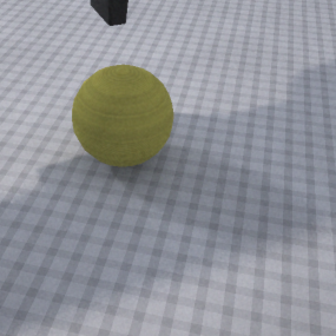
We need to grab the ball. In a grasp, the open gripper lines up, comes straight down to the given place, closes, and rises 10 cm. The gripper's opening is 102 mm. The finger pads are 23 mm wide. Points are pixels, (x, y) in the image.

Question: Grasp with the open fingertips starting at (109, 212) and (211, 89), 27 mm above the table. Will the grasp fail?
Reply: Yes
